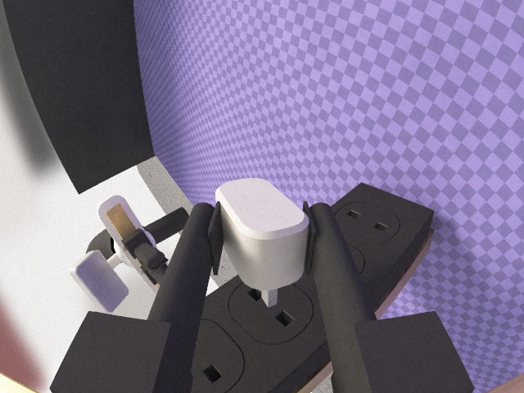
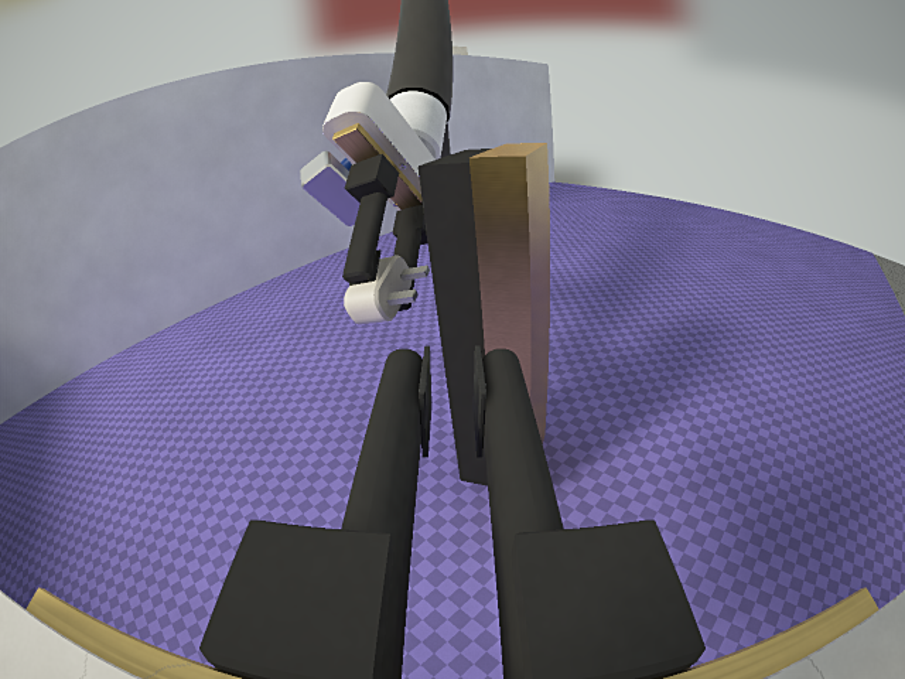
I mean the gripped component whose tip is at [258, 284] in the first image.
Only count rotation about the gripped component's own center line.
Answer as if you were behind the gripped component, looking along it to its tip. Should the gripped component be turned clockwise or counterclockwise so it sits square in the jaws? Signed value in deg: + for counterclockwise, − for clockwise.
-24
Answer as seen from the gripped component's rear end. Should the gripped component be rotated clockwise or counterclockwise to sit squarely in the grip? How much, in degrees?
clockwise, 24 degrees
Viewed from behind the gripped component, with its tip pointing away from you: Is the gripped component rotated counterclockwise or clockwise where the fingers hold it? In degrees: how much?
counterclockwise, 24 degrees
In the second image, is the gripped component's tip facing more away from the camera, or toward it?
toward
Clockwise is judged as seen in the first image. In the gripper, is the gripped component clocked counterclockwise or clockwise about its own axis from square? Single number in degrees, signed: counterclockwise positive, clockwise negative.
24
